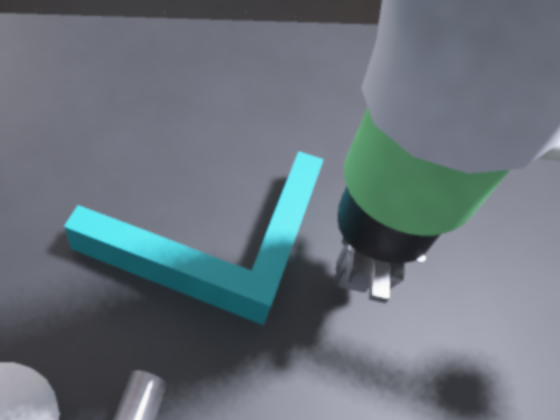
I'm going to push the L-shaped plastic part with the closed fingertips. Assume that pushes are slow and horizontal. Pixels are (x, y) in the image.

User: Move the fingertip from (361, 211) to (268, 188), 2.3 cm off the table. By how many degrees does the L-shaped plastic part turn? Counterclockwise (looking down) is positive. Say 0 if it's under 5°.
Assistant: 19
